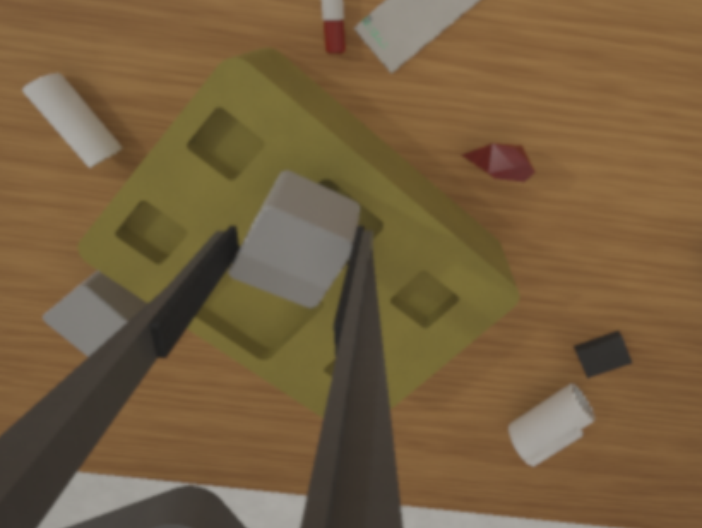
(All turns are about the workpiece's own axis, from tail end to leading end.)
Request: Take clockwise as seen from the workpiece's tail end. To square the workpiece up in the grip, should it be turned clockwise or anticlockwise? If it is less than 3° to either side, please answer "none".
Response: Anticlockwise

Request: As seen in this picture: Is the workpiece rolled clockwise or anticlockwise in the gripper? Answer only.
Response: Clockwise
